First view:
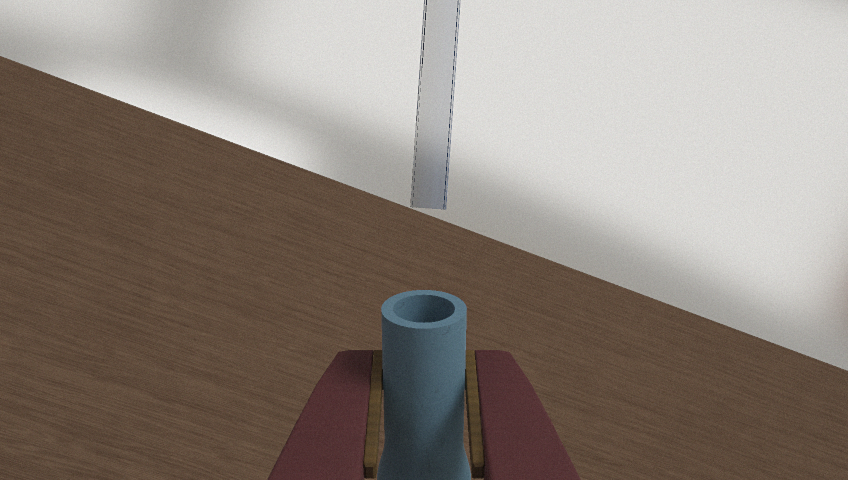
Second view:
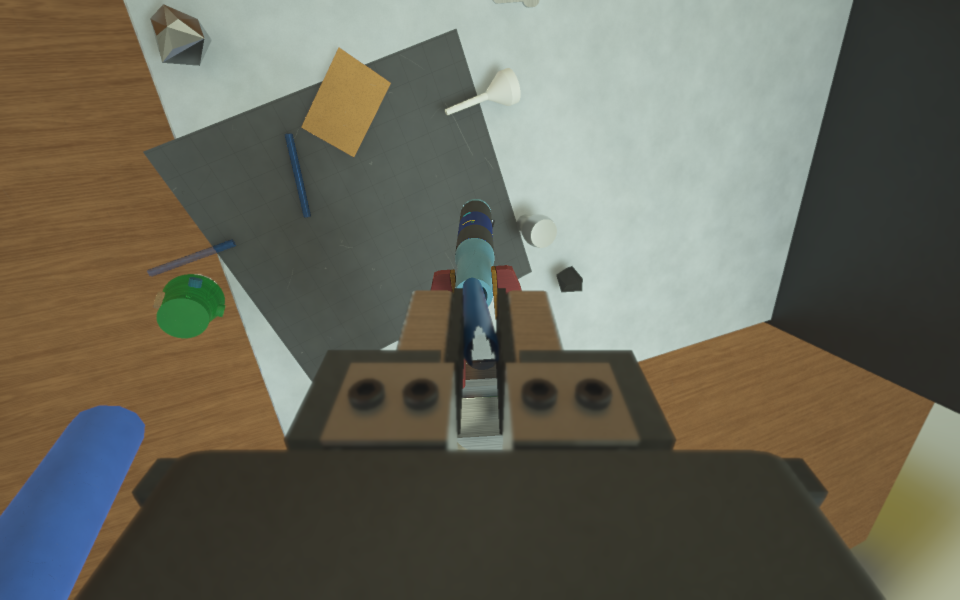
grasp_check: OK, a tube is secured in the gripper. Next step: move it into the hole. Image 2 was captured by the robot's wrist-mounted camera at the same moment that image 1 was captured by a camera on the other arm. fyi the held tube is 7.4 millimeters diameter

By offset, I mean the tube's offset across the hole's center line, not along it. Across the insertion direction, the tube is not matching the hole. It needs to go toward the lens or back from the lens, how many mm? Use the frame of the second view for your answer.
Back from the lens, 12.7 mm.
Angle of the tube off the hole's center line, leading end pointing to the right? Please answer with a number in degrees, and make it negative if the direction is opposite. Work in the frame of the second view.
-2
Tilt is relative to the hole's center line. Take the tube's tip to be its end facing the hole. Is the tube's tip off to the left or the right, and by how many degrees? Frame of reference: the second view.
The left, 2°
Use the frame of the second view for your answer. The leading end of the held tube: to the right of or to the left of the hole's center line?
left
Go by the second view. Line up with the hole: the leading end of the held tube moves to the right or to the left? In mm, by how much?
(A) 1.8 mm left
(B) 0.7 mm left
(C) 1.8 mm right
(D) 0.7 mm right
D
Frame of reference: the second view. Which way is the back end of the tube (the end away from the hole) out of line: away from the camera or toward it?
Toward it
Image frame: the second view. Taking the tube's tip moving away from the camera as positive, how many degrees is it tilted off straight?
18°
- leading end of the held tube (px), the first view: [428, 208]
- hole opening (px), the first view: [424, 308]
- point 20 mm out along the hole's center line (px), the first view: [424, 211]
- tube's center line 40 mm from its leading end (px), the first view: [441, 10]
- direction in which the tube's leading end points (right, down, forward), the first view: [-0.07, 1.00, 0.06]
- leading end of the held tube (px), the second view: [472, 287]
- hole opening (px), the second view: [473, 296]
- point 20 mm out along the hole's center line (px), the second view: [472, 319]
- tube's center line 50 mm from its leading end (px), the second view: [476, 316]
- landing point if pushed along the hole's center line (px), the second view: [472, 269]
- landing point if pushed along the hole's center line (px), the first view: [428, 281]
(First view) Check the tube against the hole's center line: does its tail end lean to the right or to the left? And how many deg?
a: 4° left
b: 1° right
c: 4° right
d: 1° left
c
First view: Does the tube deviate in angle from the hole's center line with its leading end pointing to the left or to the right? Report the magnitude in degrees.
left, 4°
